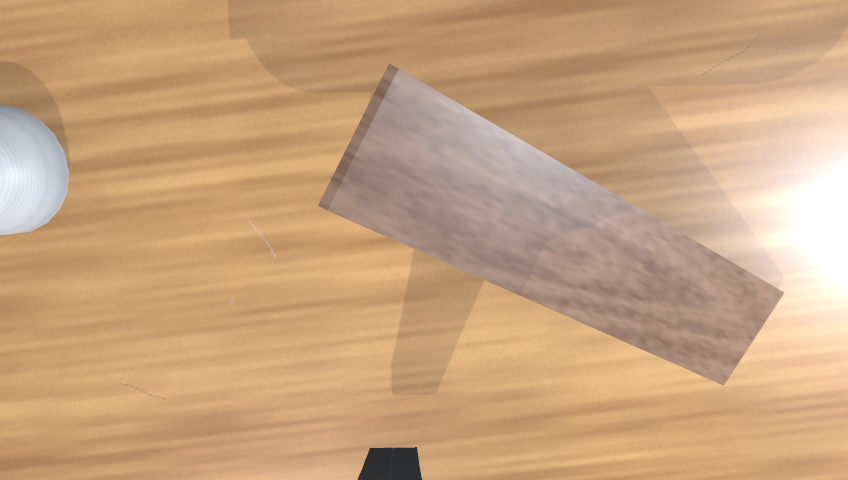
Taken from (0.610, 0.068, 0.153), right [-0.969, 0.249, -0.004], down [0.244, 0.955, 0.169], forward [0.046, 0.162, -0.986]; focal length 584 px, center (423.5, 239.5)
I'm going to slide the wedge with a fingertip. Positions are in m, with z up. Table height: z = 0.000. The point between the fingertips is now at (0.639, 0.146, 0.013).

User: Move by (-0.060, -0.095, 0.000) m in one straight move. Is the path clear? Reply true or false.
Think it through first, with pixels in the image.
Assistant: Path of the gripper's tip: (394, 459) to (539, 31)
Height above the table: 0.013 m to 0.013 m
After 0.049 m, a finger hits the wedge at (490, 281).
Answer: false
